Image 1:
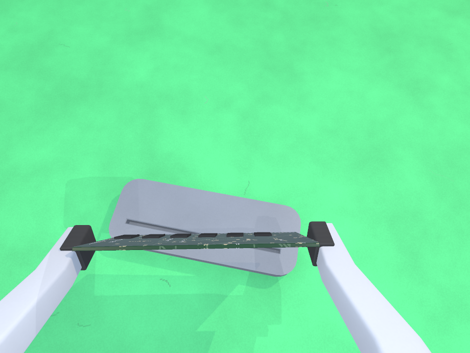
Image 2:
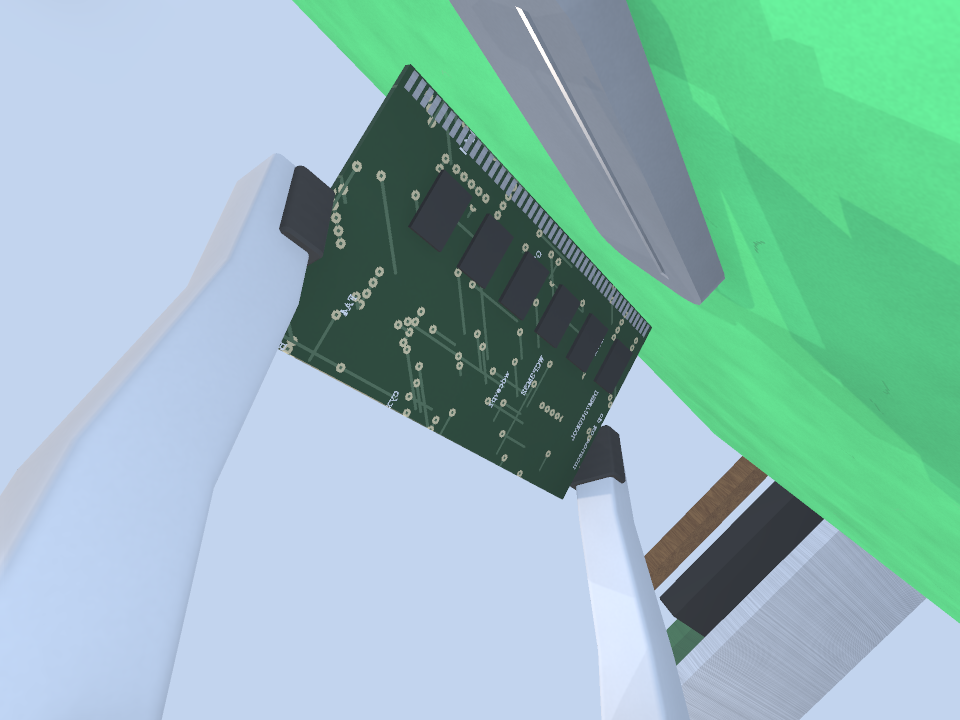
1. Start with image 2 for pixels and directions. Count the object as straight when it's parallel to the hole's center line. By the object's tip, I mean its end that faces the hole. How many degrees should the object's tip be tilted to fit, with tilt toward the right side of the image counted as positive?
12.8°

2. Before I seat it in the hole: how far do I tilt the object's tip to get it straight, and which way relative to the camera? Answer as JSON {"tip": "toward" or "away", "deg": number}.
{"tip": "toward", "deg": 12.5}

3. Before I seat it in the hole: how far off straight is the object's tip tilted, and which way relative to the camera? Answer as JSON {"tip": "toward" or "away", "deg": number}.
{"tip": "away", "deg": 12.5}

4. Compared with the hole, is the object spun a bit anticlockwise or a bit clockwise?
anticlockwise

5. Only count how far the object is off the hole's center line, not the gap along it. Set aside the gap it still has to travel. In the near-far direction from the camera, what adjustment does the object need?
Move it farther from the camera.

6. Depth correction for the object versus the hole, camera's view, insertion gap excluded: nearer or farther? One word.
farther

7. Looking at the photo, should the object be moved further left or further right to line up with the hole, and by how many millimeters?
Further right, 2.4 mm
